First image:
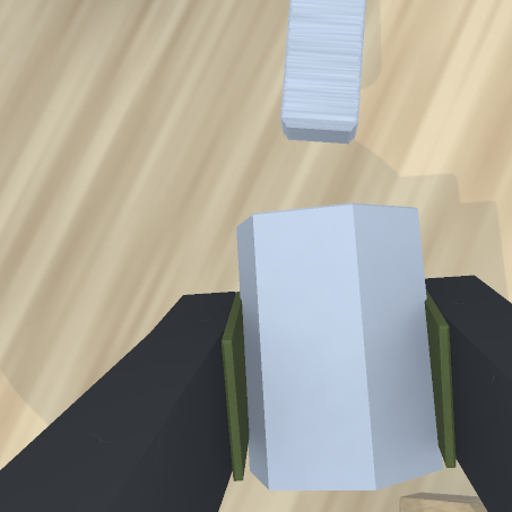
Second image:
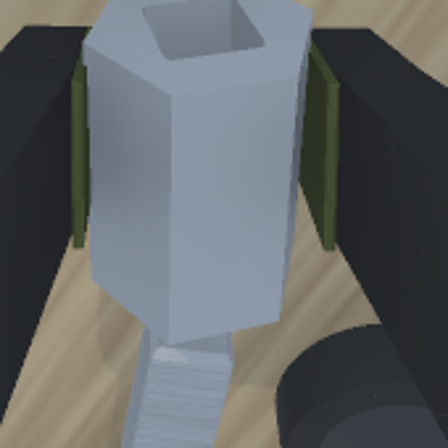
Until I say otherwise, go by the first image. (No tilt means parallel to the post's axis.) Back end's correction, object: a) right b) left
b

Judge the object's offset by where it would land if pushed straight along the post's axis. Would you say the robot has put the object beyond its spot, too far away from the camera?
No

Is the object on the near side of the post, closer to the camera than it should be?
Yes

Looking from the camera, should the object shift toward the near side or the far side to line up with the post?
Far side

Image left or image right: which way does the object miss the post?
Image right

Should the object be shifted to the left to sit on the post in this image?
Yes

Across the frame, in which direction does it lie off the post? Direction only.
right
